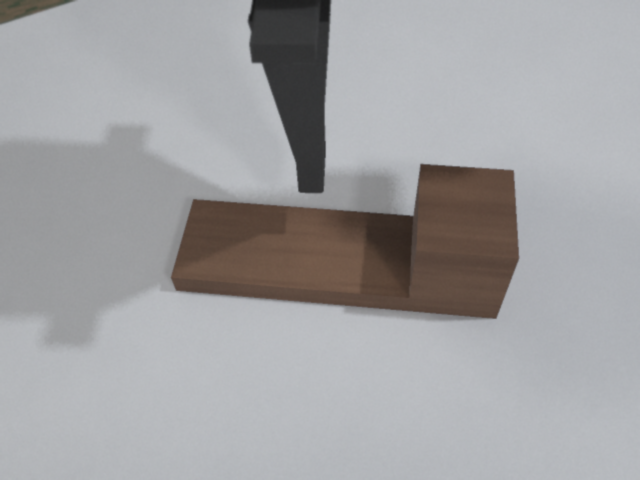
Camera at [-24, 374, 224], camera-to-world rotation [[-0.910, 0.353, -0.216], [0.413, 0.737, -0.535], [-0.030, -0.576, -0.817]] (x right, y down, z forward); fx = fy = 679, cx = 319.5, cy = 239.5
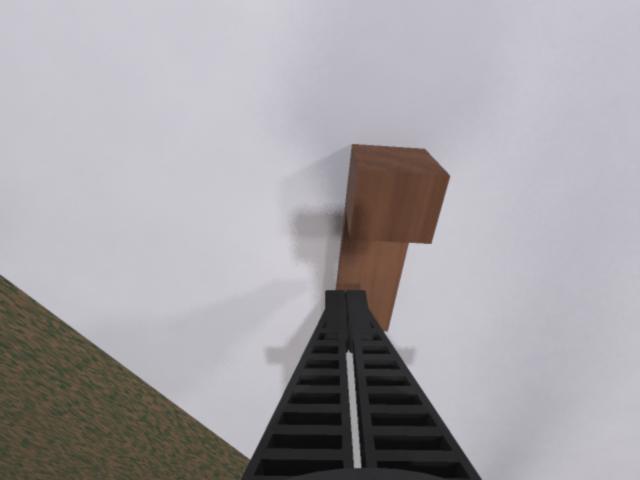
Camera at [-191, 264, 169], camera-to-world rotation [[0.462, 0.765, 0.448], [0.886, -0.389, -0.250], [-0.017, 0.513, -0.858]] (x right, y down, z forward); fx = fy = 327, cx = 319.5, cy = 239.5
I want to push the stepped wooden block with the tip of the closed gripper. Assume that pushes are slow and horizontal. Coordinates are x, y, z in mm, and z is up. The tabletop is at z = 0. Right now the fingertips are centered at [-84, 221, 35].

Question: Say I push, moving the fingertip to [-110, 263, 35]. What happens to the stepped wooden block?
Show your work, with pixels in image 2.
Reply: The push goes from [345, 296] to [403, 226].
In image 2, it goes mostly up.
The center of mass is at [379, 228]. Projected to the push's height, it's at [385, 248].
The push's line passes through the center of mass.
Pushing up, through the center of mass, slides it with almost no turn.
Answer: It slides along with almost no turn.
